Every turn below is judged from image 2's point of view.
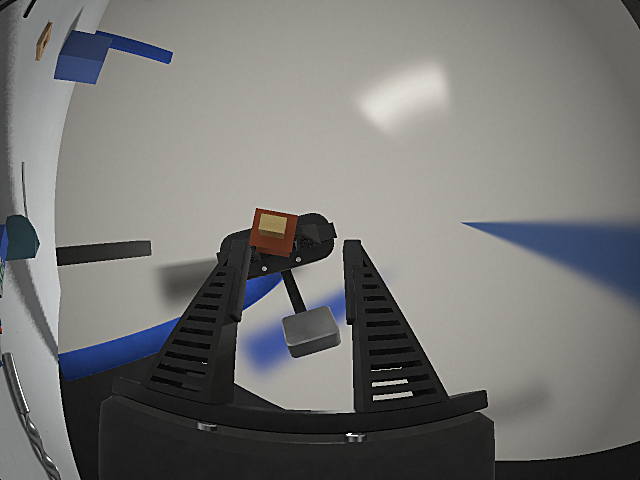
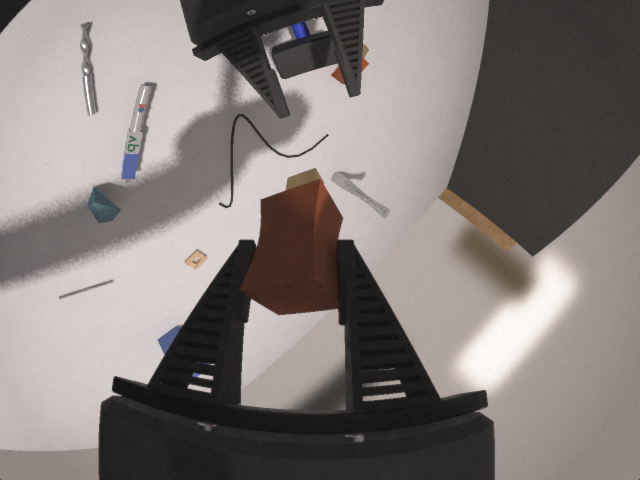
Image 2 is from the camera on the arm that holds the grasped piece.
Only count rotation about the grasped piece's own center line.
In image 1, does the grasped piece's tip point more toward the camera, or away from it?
Toward
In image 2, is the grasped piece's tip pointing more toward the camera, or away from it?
Away
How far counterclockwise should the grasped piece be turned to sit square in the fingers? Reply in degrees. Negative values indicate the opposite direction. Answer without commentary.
-25
